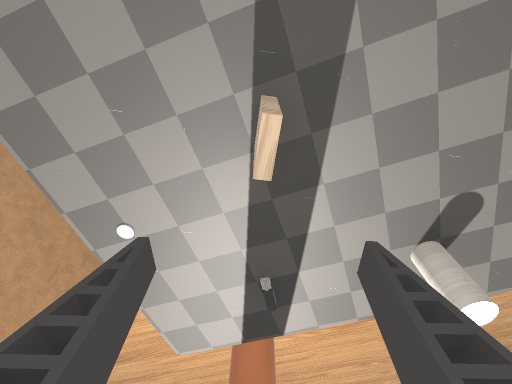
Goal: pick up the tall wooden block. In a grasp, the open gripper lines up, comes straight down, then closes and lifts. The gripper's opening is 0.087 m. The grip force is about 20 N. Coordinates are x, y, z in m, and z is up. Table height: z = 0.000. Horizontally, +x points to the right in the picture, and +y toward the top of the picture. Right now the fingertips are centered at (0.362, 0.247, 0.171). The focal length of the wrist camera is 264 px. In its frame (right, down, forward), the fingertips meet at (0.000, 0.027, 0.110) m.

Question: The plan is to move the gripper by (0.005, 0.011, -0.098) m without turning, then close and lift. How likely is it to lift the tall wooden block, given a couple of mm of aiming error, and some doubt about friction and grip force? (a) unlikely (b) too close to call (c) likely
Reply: c
